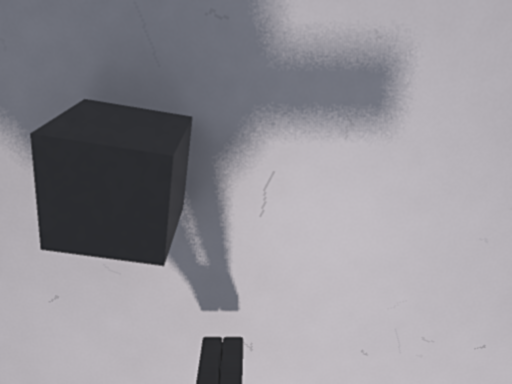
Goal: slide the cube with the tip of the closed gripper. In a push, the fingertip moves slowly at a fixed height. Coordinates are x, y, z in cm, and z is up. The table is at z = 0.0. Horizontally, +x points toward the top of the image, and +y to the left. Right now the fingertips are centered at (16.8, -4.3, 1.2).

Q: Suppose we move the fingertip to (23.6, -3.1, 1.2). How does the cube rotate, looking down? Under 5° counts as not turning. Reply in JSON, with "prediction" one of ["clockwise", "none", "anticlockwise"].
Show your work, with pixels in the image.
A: The push goes from (223, 343) to (170, 157).
In the image, it goes mostly up.
The center of mass is at (122, 178). Projected to the push's height, it's at (125, 173).
The push's line passes right of the center of mass.
Pushing up, right of the center of mass, turns it counterclockwise.
Answer: {"prediction": "anticlockwise"}
